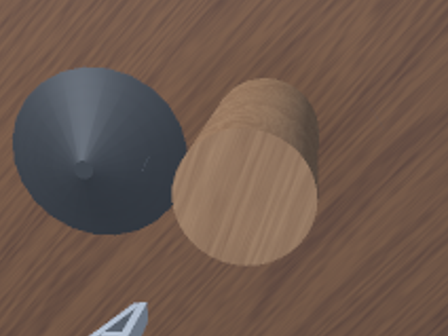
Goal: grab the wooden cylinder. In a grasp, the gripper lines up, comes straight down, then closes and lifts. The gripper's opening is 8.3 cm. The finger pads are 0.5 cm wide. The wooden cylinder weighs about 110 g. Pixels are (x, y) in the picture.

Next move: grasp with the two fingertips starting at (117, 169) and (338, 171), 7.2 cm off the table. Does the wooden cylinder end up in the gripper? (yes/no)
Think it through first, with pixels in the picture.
Way in: clear.
The fingers overlap it by 2.7 cm from their tips.
Width at the pads: 4.9 cm
Once gripped, the pads press on it head-on.
Weight: about 110 g
Center of mass: (257, 159), 0.2 cm horizontally from the middle of where it's gripped
The pads can hold that.
Answer: yes
